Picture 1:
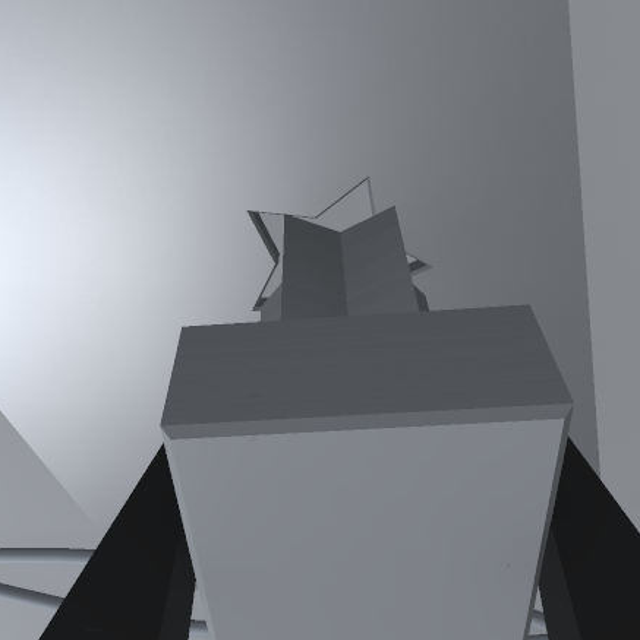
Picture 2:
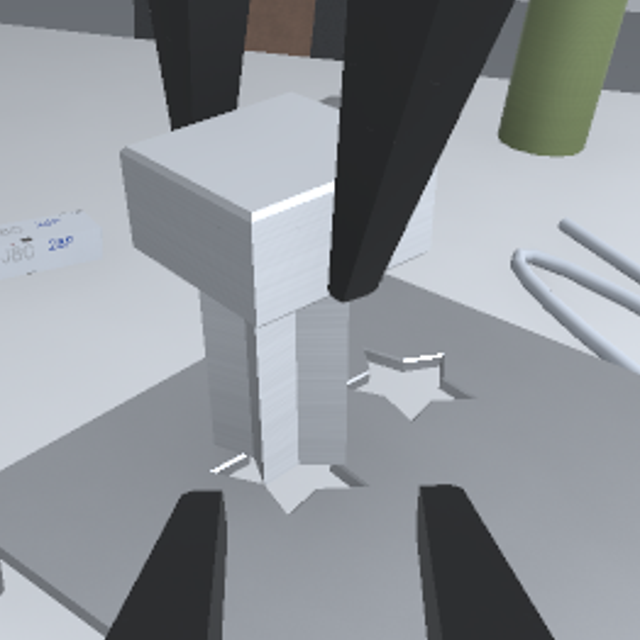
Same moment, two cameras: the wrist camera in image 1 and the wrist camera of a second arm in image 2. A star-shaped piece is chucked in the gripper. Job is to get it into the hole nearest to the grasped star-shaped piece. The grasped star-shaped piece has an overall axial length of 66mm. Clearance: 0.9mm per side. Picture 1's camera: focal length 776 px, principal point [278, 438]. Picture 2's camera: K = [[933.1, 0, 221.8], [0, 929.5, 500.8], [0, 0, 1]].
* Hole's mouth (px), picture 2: [290, 463]
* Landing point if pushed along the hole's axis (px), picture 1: [341, 261]
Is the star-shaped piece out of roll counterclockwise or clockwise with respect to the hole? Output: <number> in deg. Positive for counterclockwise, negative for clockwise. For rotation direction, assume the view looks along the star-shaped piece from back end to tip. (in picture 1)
-13.6
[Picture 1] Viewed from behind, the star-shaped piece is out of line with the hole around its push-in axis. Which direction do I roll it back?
Counterclockwise
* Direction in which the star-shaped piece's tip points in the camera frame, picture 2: [0.07, 0.74, 0.67]
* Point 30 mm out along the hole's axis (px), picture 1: [329, 375]
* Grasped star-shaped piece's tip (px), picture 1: [341, 277]
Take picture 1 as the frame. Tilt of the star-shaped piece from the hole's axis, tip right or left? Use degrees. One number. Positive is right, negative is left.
-2.3
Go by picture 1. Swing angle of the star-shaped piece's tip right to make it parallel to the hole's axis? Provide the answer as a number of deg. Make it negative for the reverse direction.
2.3
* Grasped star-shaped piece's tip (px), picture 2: [284, 441]
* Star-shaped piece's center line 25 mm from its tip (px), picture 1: [348, 356]
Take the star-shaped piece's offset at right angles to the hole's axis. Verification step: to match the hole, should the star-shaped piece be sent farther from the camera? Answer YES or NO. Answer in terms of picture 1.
YES
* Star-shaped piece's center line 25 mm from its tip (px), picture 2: [281, 345]
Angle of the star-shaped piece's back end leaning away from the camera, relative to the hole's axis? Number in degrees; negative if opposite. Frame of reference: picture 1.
-6.9
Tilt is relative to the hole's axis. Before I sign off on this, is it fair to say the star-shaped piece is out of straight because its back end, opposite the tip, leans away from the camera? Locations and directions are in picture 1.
No
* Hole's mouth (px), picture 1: [331, 265]
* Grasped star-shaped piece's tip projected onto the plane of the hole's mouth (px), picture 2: [282, 459]
